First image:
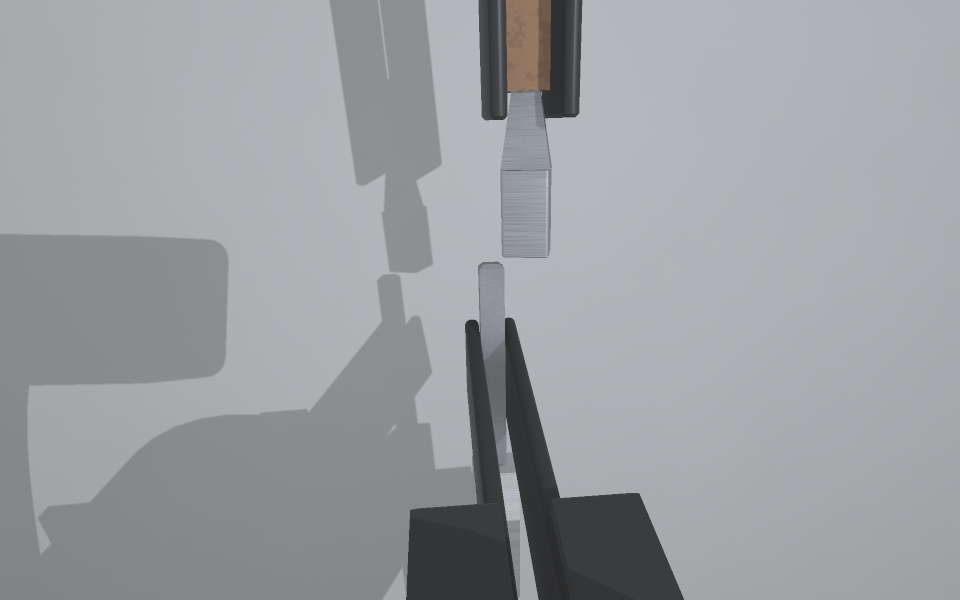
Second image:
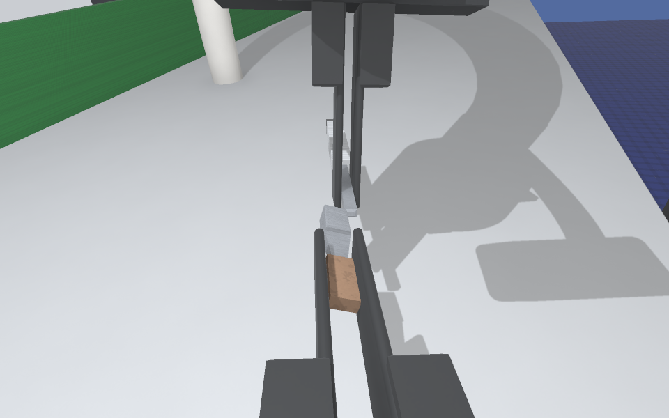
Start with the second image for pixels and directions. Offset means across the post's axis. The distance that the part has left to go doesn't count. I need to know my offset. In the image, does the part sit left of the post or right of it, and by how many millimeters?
Left of it, 8 mm

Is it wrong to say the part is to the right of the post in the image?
Yes

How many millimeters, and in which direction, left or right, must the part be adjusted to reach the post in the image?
8 mm, right

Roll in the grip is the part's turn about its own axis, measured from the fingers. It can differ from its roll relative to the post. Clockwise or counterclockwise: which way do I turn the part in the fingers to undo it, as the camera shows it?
counterclockwise

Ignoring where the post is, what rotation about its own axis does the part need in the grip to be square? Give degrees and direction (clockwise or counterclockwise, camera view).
15° counterclockwise

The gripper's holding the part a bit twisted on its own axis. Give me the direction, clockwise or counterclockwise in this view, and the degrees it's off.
Clockwise, 15°

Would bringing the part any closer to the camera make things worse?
Yes

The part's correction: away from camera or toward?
Away from the camera.

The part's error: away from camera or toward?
Toward the camera.

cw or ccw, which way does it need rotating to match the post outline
ccw

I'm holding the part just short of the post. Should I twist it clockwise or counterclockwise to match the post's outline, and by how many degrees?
Counterclockwise, 15 degrees.

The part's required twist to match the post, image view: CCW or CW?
CCW
